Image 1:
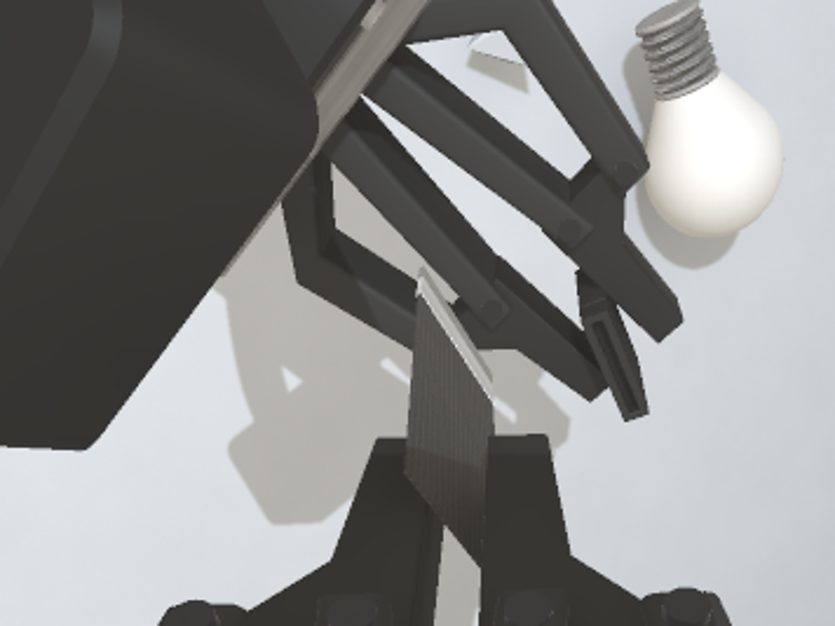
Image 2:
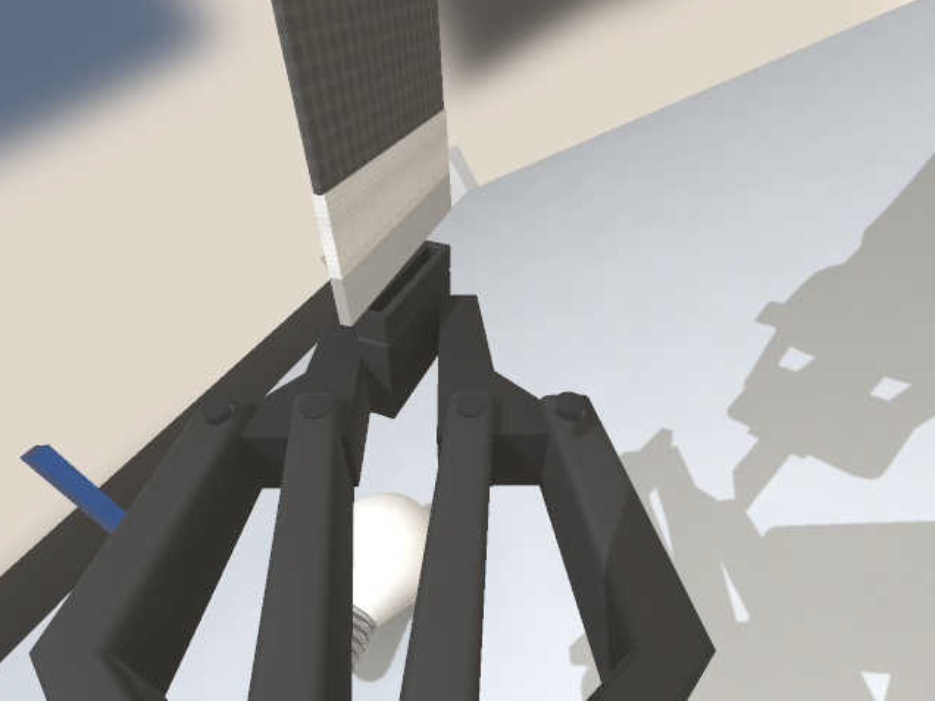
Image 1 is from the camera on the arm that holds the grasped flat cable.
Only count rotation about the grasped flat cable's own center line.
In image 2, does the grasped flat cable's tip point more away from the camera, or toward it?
away
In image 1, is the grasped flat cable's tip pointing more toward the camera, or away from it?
away
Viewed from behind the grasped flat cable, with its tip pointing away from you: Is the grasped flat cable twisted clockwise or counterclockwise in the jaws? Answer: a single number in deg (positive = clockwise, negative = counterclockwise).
-26
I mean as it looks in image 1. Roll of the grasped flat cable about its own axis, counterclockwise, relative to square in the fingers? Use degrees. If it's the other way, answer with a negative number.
26
